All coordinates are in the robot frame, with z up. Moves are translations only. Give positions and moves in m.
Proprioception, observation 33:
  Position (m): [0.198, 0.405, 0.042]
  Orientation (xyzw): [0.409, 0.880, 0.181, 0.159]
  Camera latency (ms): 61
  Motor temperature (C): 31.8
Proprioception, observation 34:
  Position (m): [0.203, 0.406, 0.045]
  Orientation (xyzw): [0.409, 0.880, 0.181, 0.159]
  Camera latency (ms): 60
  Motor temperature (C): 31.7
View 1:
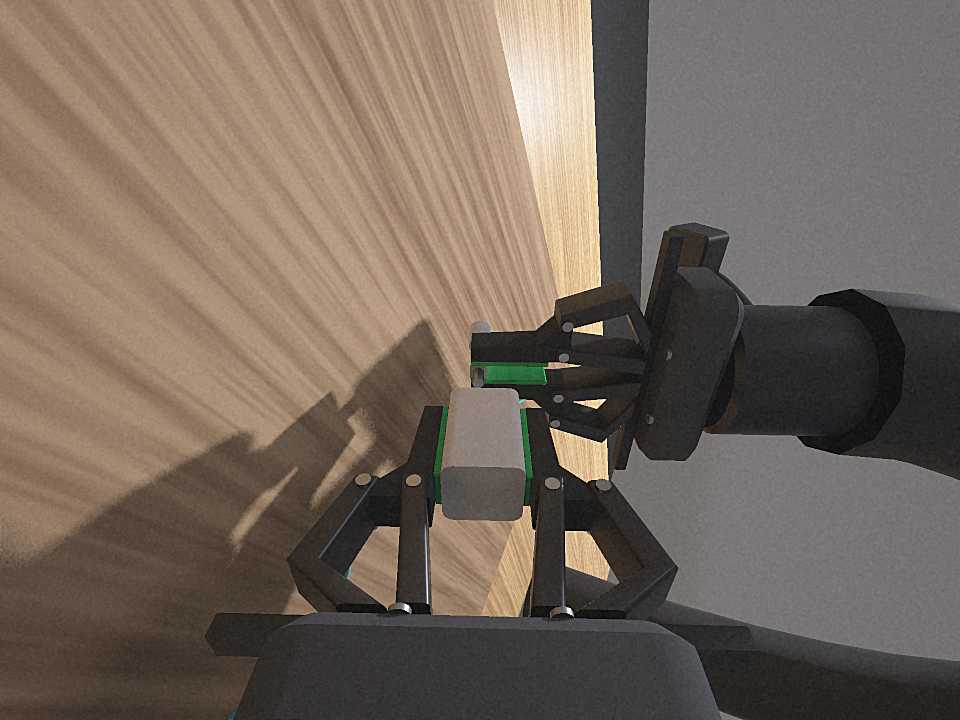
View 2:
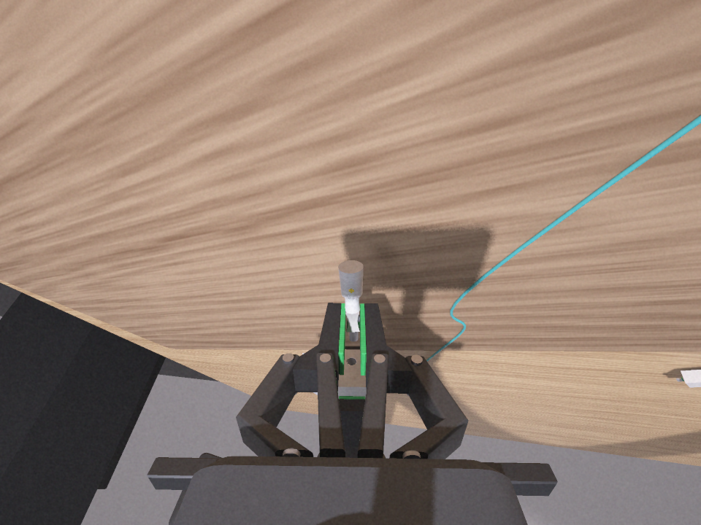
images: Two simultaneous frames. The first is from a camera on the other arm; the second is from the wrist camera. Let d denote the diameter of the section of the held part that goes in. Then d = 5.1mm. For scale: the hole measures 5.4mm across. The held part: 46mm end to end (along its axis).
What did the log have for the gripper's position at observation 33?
[0.198, 0.405, 0.042]

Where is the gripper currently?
[0.203, 0.406, 0.045]
